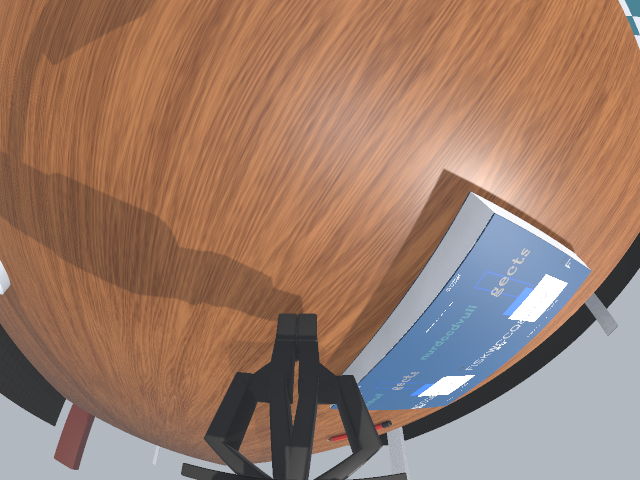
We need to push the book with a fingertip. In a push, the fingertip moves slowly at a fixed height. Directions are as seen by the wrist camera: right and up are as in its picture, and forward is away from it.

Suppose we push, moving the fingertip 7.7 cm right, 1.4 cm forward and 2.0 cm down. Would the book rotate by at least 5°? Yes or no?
No

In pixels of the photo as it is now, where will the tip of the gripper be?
(420, 342)

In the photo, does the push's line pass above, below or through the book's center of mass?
Through it

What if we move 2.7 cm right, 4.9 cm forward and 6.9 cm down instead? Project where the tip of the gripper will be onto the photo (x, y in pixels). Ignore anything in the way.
(338, 384)
